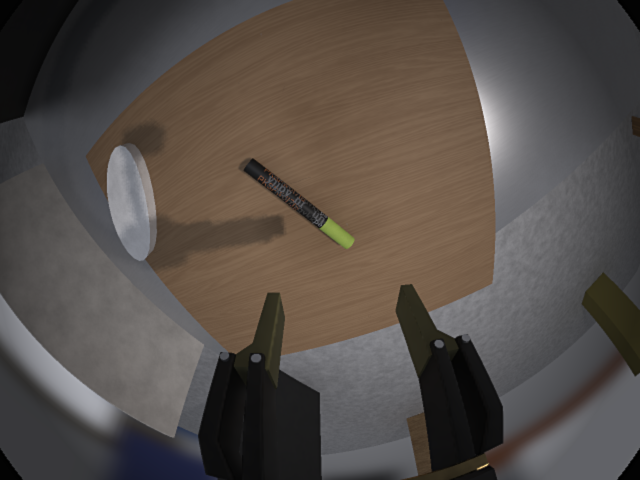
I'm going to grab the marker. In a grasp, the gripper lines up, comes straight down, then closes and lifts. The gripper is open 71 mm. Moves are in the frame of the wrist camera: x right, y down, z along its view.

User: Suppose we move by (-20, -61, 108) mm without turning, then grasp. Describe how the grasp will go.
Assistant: It slips out of the fingers as they lift.

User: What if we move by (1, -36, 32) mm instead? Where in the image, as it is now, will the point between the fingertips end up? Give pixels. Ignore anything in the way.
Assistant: (339, 243)

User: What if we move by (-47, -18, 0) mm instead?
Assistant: (262, 274)

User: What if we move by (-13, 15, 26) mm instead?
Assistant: (319, 314)

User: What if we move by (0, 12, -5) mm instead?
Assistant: (341, 325)
